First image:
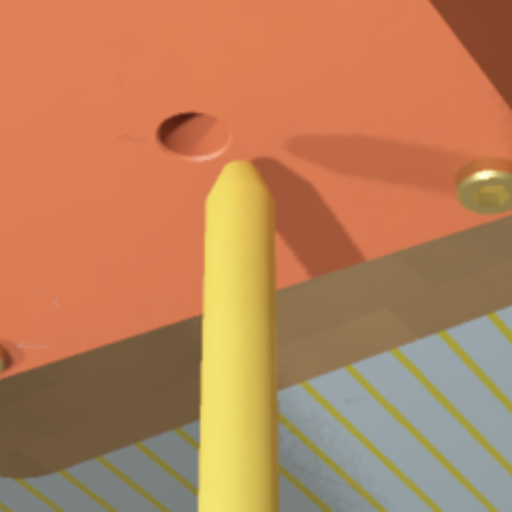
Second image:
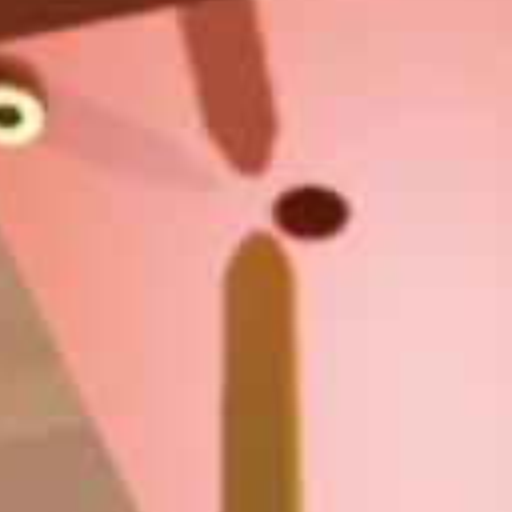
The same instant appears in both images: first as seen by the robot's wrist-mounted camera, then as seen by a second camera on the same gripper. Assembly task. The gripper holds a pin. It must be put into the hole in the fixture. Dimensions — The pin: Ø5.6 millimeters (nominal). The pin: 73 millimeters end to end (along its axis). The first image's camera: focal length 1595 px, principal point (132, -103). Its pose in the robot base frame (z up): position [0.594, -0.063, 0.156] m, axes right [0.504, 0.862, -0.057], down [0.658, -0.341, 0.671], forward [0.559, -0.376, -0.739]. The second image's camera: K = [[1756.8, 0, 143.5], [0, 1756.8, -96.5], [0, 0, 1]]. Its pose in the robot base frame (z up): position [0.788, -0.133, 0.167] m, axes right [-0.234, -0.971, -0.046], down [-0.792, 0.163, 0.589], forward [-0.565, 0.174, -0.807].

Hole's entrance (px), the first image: (193, 137)
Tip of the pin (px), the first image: (240, 171)
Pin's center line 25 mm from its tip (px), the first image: (239, 448)
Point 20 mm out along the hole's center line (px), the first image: (185, 341)
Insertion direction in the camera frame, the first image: [0.06, -0.67, 0.74]
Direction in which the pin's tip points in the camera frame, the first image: [0.05, -0.67, 0.74]
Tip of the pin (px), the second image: (259, 243)
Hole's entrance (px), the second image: (310, 213)
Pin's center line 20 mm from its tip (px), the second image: (261, 461)
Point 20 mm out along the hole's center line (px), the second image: (318, 422)
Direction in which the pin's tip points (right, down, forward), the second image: [0.05, -0.59, 0.81]
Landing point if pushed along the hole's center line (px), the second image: (259, 206)
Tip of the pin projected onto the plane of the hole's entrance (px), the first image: (240, 135)
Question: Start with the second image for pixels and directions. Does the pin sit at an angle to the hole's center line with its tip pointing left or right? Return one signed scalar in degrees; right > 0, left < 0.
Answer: 0
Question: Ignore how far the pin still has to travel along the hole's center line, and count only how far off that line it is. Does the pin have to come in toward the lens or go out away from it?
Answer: out
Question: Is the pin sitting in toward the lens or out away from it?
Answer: in
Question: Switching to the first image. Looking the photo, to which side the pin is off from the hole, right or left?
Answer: Right
